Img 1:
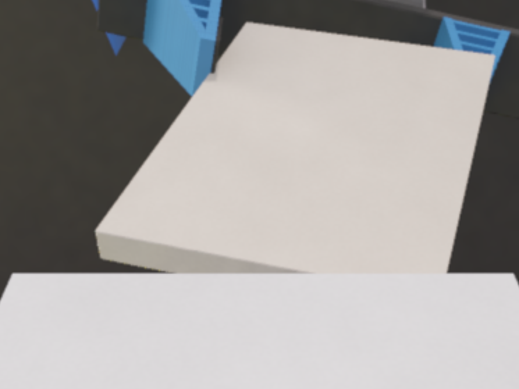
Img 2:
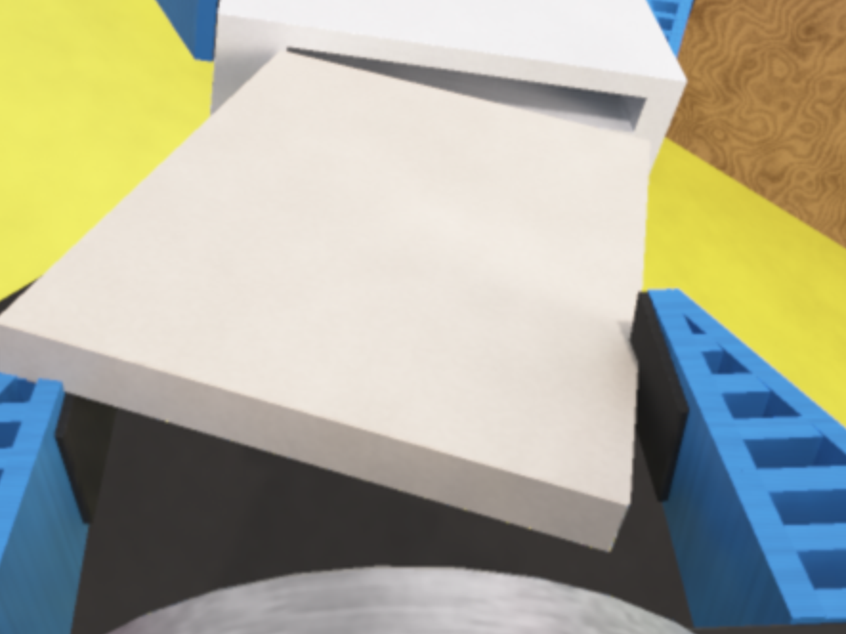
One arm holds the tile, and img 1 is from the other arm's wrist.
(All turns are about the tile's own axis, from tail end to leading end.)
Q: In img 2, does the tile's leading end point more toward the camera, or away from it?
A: away

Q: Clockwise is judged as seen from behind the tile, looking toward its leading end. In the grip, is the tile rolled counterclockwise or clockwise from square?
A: clockwise
